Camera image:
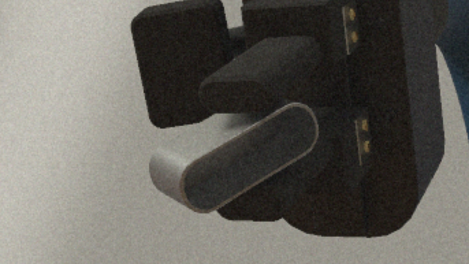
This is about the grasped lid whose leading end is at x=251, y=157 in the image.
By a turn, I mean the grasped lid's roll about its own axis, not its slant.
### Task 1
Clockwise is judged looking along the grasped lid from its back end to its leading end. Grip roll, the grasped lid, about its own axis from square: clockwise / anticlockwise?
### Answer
Clockwise
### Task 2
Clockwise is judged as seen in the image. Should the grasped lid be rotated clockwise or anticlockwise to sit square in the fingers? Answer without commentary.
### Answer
Clockwise
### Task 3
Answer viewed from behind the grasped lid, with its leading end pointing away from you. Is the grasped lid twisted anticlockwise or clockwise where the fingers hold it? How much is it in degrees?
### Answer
16° clockwise
